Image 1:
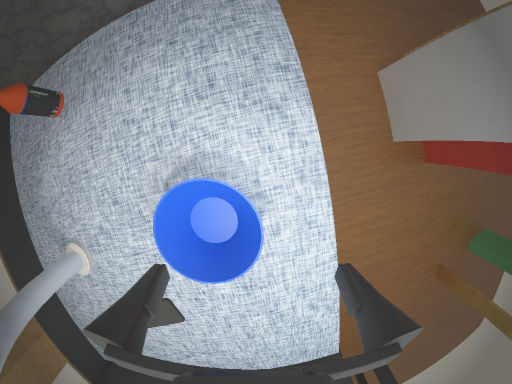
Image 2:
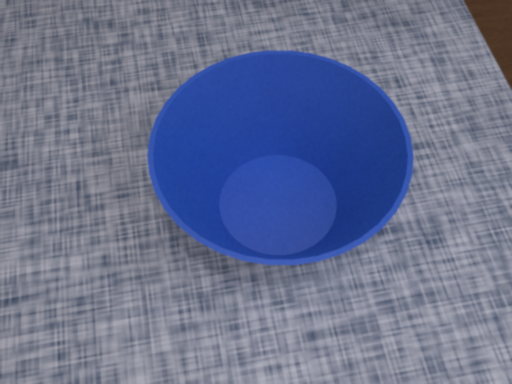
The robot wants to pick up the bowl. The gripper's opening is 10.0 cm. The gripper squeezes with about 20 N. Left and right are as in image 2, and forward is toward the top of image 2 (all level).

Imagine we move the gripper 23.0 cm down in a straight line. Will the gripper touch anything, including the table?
Yes
